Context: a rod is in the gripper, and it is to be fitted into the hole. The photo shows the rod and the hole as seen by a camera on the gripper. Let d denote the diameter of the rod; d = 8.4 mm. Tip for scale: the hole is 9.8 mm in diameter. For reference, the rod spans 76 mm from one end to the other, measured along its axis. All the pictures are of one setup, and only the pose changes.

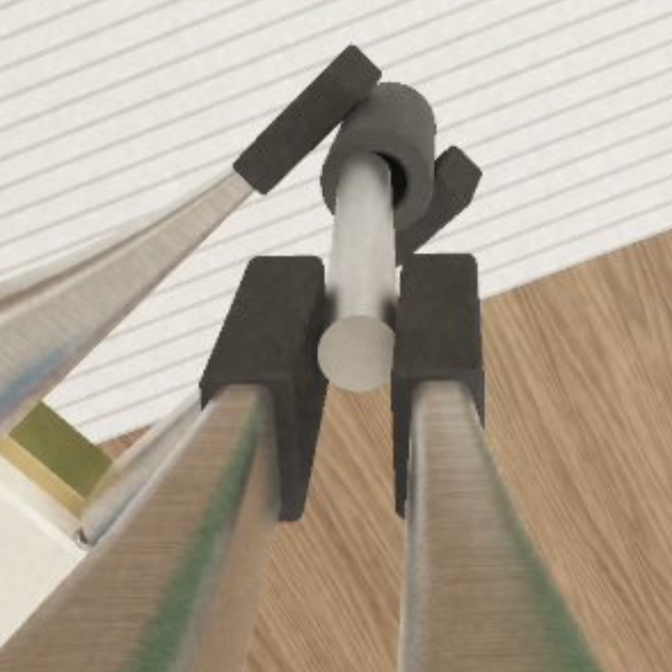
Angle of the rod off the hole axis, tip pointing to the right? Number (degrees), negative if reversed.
-3
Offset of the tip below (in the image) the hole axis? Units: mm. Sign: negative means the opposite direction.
-1.2

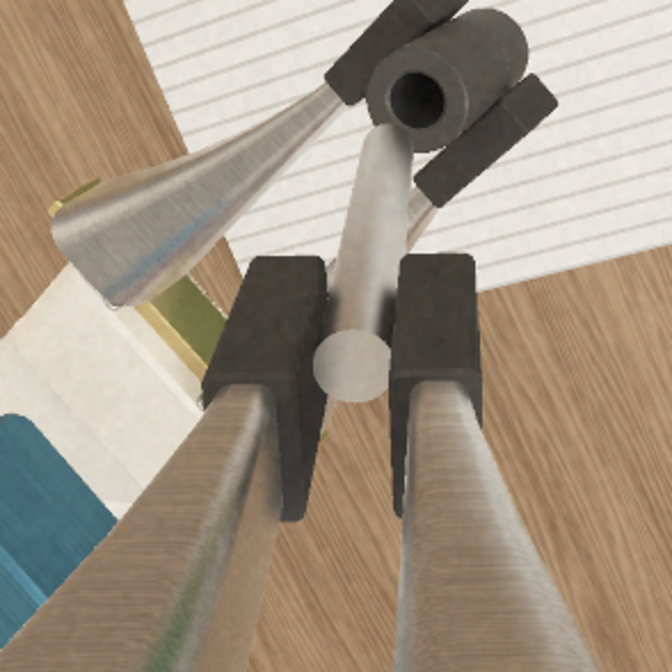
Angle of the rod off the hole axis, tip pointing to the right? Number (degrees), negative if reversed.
-17
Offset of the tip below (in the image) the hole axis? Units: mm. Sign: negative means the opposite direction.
4.5

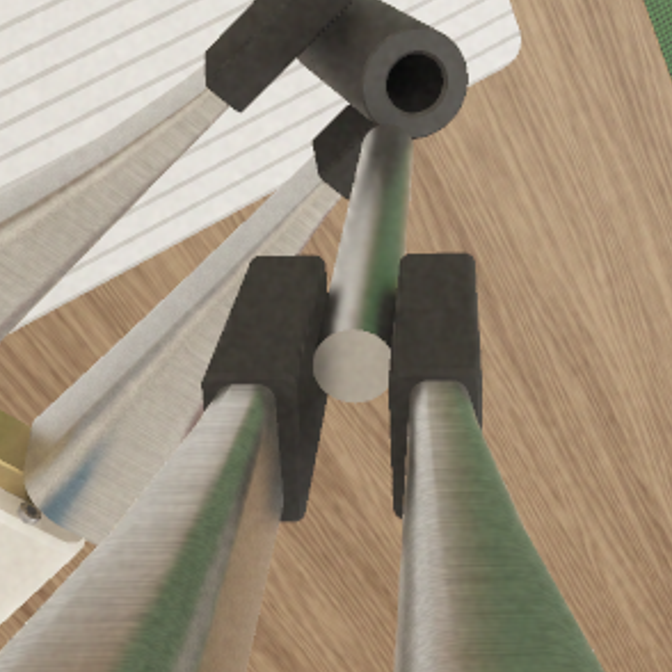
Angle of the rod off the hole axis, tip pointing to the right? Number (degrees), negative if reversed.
21
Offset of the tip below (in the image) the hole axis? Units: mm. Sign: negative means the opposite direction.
9.7

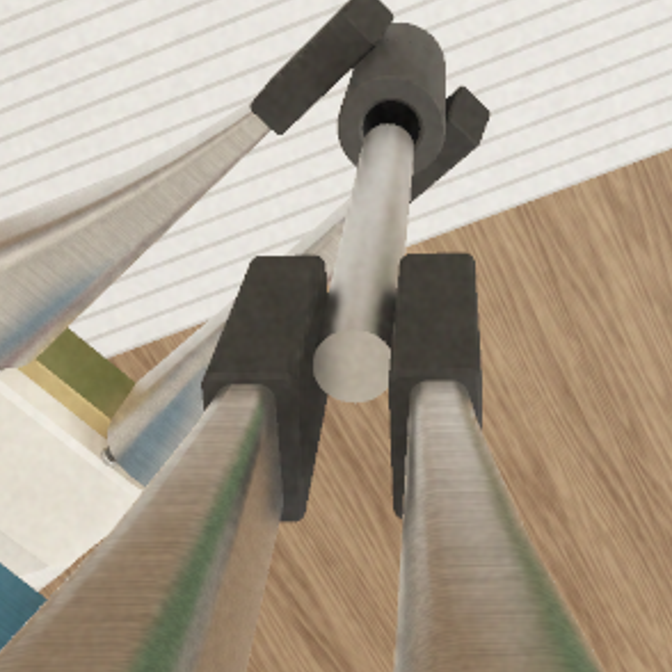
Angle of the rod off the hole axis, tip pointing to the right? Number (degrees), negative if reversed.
0
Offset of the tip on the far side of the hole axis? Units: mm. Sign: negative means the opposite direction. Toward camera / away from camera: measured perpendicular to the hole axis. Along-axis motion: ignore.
0.0

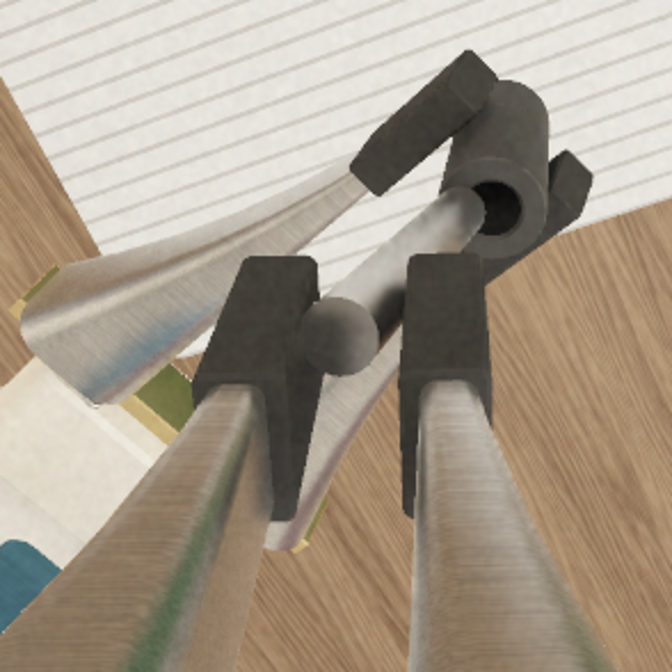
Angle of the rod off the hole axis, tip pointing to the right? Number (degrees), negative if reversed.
7
